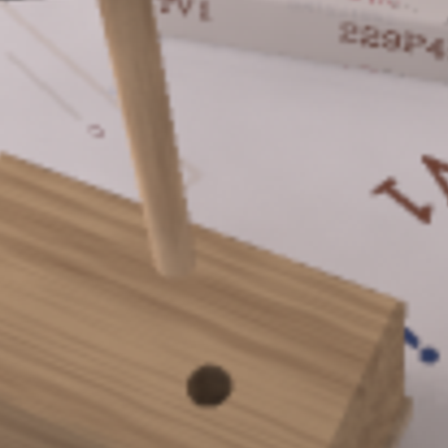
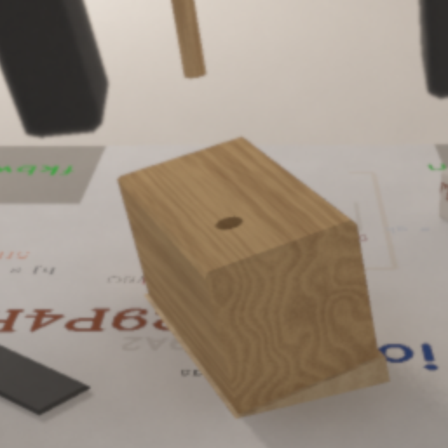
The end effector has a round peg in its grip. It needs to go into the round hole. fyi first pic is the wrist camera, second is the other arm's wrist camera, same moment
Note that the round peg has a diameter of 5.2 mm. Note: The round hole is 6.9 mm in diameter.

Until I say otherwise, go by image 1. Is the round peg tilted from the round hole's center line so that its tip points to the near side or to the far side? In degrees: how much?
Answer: 2° to the near side

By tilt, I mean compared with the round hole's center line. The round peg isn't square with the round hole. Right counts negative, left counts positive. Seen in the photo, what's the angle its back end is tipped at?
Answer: -2°

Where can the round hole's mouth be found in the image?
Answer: (209, 385)

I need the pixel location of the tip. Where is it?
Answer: (175, 260)

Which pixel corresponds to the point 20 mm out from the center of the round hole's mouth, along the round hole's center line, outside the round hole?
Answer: (193, 325)

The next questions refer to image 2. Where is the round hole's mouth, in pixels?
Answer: (229, 223)

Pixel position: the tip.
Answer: (195, 74)

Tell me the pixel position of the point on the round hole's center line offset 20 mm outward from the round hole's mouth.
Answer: (212, 148)

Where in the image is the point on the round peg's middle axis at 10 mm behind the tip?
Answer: (188, 32)

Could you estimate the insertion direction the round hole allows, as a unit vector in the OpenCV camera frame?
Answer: [0.15, 0.87, 0.47]

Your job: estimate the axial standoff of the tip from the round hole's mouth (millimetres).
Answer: 38

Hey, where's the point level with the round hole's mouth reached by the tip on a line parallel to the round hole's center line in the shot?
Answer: (228, 223)

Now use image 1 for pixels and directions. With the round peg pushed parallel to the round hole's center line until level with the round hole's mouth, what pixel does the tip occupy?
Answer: (209, 386)

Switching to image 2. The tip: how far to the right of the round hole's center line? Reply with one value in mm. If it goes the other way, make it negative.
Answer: 0

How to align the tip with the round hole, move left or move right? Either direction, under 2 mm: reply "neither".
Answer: neither
